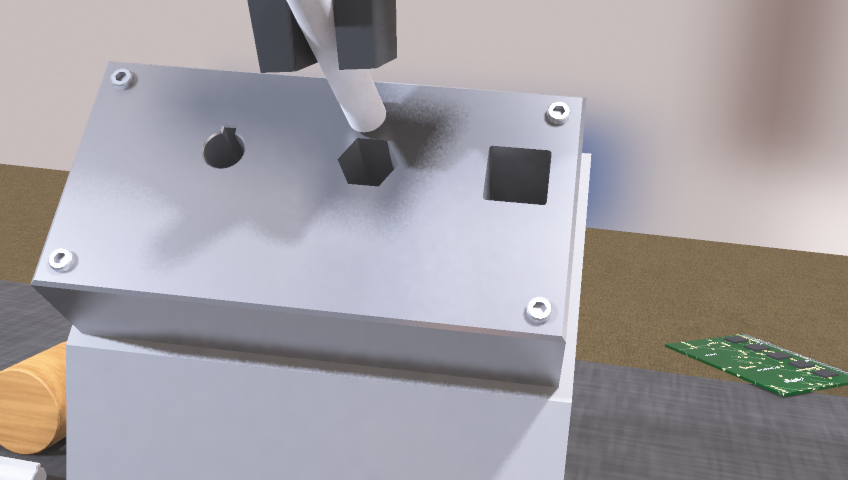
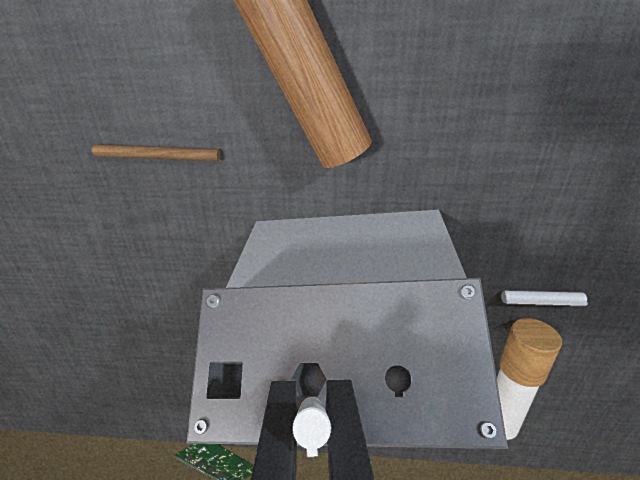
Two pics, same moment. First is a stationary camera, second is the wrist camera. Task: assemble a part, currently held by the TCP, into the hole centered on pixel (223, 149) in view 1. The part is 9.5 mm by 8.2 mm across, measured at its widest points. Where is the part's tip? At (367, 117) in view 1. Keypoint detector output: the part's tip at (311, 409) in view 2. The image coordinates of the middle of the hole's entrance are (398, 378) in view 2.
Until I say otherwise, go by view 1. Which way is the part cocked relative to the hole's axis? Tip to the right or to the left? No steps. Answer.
Right

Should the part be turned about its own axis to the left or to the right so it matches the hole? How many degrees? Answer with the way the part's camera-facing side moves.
1 degree left

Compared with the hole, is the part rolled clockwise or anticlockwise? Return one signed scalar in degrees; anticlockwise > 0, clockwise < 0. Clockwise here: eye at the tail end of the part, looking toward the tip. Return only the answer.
1

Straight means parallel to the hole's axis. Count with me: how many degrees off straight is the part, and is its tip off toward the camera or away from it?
5 degrees, toward the camera.

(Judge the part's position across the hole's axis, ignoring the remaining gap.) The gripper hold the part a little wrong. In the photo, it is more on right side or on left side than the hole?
Right side

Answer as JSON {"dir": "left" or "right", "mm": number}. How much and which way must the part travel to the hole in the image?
{"dir": "left", "mm": 31.0}

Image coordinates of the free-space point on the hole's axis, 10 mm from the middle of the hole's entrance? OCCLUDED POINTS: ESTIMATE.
(211, 123)

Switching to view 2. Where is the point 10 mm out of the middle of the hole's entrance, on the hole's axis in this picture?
(399, 378)

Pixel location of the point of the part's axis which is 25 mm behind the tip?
(311, 416)

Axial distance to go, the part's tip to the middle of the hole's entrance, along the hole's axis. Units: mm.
1.9 mm

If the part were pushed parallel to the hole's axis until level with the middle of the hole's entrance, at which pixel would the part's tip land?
(312, 409)

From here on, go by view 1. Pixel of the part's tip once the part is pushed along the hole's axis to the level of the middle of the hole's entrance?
(369, 122)

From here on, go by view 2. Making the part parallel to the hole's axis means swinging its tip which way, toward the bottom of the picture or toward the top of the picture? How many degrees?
1 degree down
